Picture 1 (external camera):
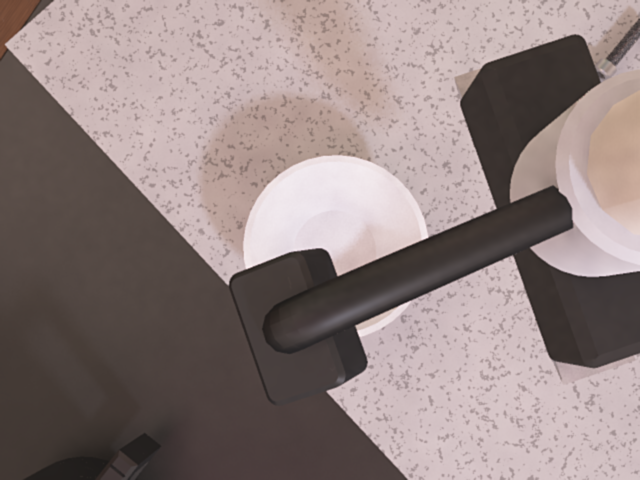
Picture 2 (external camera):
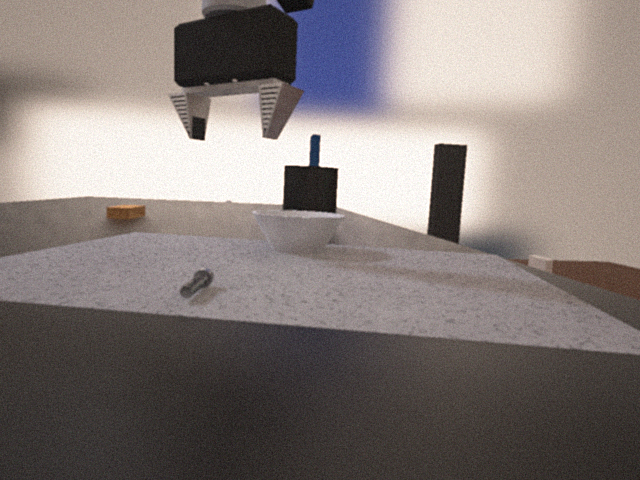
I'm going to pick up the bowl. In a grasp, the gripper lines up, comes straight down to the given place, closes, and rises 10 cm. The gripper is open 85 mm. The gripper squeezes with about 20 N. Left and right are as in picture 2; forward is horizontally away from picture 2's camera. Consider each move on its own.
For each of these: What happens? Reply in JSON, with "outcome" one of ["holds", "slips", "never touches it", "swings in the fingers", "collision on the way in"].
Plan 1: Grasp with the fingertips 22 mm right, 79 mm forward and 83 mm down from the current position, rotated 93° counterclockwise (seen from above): {"outcome": "slips"}
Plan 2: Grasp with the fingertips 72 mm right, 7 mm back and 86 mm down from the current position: {"outcome": "collision on the way in"}
